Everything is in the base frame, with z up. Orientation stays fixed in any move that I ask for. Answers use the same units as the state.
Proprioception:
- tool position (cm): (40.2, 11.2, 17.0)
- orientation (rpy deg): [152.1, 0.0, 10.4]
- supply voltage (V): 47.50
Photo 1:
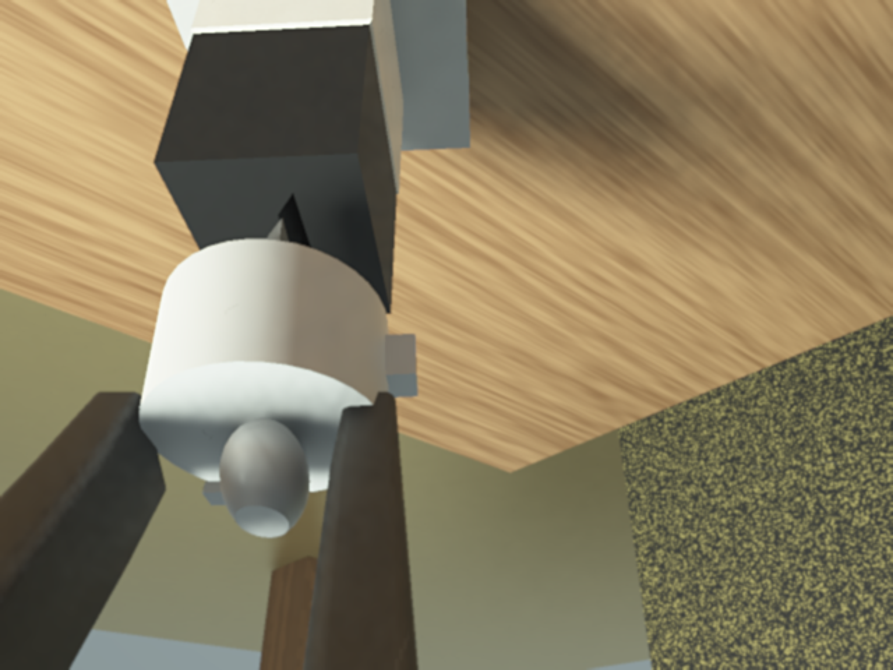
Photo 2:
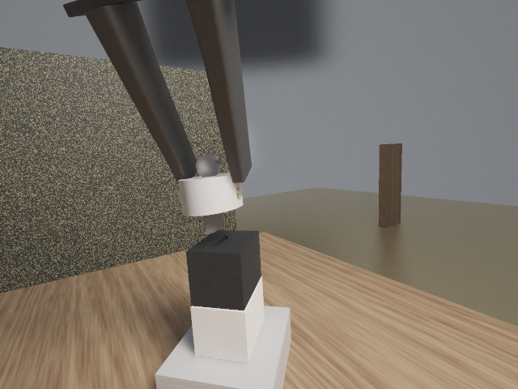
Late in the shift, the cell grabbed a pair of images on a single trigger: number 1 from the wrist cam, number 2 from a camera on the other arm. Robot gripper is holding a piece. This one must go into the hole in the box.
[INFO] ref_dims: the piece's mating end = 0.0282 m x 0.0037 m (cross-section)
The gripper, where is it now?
(40.2, 11.2, 17.0)

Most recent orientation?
[152.1, 0.0, 10.4]
